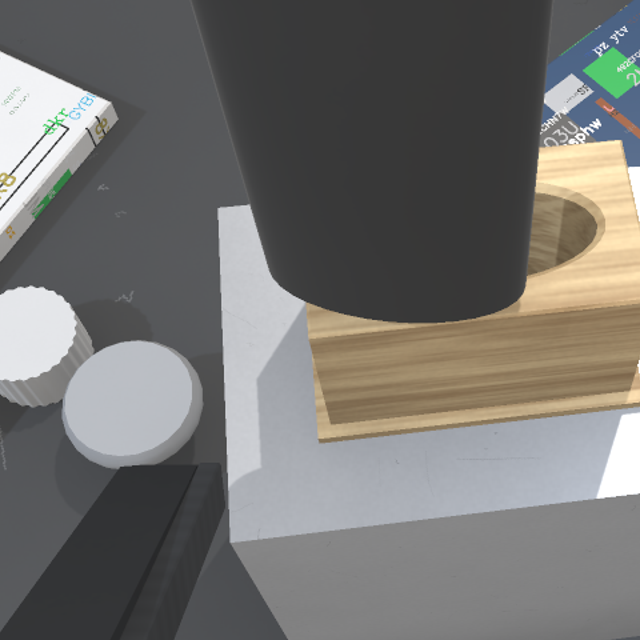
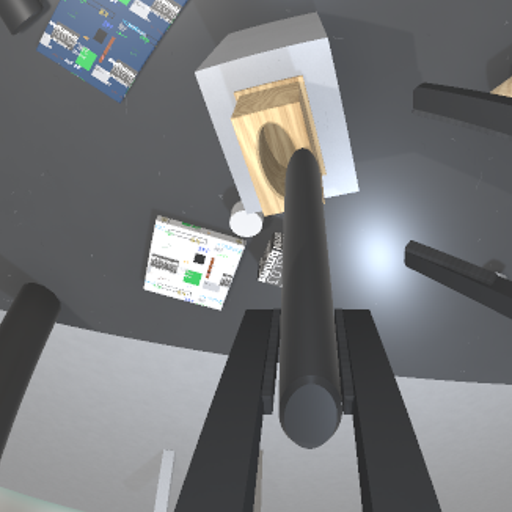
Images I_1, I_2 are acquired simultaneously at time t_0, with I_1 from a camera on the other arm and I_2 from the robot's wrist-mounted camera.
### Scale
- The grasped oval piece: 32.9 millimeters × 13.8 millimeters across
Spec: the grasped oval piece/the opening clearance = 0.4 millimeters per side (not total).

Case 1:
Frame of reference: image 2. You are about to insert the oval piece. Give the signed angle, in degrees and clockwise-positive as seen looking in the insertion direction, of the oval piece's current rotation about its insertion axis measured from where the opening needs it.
+13°
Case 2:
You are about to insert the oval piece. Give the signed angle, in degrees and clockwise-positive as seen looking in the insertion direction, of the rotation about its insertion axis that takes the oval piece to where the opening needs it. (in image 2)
-13°
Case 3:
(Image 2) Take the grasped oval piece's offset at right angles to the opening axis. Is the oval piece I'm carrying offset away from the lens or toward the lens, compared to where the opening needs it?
It's offset away from the lens.
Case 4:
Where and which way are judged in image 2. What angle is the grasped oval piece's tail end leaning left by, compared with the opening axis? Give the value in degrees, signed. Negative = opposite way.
0
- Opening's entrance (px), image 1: x=472, y=233
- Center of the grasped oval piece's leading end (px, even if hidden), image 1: x=397, y=278
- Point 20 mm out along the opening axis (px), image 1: x=473, y=140
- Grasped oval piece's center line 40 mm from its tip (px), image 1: x=376, y=71
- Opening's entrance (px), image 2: x=280, y=163
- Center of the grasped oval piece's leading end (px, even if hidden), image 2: x=303, y=184
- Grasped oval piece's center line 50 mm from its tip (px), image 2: x=305, y=268
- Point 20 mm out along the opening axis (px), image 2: x=278, y=189
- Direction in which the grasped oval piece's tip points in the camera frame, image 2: [-0.02, -0.67, 0.75]
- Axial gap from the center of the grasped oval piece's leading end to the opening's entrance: 0.12 cm
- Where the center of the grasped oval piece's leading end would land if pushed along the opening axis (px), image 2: x=302, y=182
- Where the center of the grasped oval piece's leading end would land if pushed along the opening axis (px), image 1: x=398, y=283
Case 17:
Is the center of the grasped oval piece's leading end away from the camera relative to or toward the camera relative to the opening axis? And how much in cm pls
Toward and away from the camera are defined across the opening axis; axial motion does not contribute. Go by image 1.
Toward, 0.73 cm
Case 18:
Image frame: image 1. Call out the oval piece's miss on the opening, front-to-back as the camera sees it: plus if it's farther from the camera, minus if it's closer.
-7.3 mm
